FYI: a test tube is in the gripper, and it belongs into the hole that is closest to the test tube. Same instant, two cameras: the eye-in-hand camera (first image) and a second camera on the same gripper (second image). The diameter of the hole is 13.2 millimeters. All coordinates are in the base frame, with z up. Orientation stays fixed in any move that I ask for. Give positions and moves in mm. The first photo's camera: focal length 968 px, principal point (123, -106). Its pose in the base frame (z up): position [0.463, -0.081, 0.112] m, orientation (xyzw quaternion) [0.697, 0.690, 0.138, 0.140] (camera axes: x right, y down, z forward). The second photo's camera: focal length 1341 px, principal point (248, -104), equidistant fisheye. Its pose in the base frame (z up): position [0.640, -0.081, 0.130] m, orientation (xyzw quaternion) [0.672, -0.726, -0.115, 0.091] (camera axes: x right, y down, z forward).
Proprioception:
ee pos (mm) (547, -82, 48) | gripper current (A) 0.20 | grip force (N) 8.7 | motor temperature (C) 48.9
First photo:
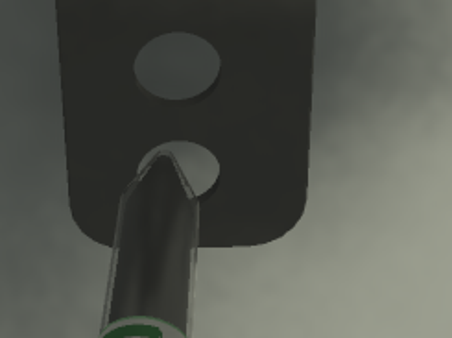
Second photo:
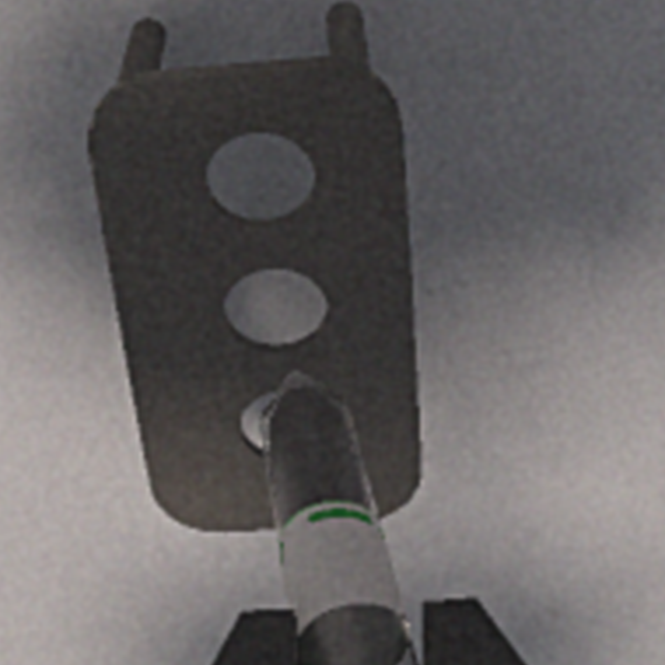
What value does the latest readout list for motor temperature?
48.9 C
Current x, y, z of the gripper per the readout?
(547, -82, 48)
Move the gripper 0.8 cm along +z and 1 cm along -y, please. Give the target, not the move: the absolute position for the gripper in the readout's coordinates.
(547, -92, 56)
